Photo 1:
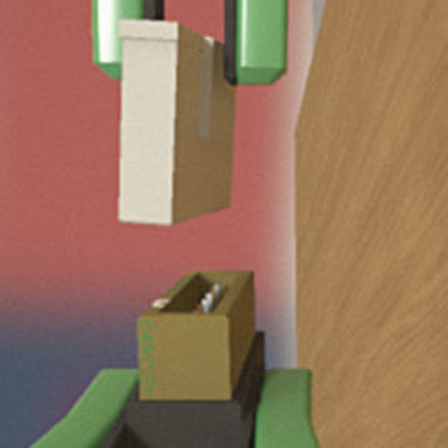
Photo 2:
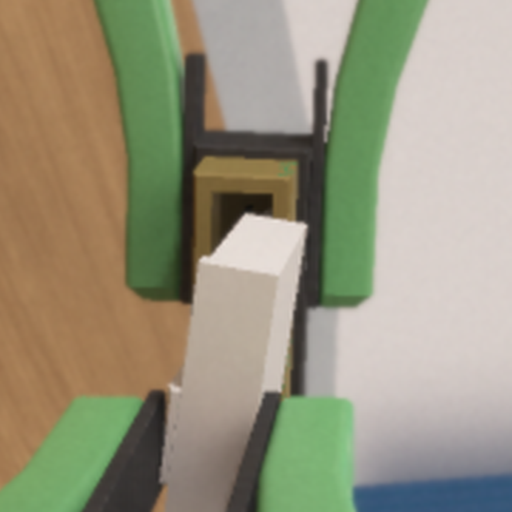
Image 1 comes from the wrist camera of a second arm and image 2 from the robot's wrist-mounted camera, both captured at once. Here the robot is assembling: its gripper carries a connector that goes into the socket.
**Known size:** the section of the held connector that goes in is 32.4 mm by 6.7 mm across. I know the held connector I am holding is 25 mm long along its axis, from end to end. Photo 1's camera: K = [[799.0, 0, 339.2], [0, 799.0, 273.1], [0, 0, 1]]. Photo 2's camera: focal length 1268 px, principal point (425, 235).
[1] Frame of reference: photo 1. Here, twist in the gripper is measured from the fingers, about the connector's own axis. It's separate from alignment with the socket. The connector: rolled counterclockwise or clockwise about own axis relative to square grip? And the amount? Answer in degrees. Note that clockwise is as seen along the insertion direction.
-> Clockwise, 9°
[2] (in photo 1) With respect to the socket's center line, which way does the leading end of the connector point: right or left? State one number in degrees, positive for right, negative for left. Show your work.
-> Leading end at (182, 213)
20 mm back along its center line: (187, 73)
If it were straight, that would be at (177, 73)
The difference has a component of 9.8 px right
At about 7.17 px/mm, that's 9.8 / 7.17 = 1.4 mm
Its back end leans asin(1.4 / 20) = 4° that way, so its leading end points left
So: -4
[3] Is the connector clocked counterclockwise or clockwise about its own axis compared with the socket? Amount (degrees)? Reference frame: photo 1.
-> Clockwise, 7°
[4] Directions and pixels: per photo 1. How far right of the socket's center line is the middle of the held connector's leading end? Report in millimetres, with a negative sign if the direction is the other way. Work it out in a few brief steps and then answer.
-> Leading end at (182, 213), socket at (204, 289)
Gap along the axis ≈ 11.3 mm
Pushed straight in, it lands at (185, 289)
Its miss has a component of 19.6 px left
Scale that way ≈ 6.85 px/mm
Offset = 19.6 / 6.85 = 2.9 mm
So: -2.9
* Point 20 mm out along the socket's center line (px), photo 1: (200, 153)
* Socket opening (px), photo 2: (239, 328)
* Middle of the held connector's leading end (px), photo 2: (255, 359)
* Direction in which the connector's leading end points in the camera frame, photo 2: [0.03, -0.22, 0.97]
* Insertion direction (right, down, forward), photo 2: [-0.04, -0.23, 0.97]
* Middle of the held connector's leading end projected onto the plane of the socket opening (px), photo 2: (263, 329)
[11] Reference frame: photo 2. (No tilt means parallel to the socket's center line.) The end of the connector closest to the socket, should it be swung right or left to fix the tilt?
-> It should be swung left.
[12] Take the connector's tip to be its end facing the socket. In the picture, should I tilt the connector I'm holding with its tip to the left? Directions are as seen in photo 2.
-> Yes
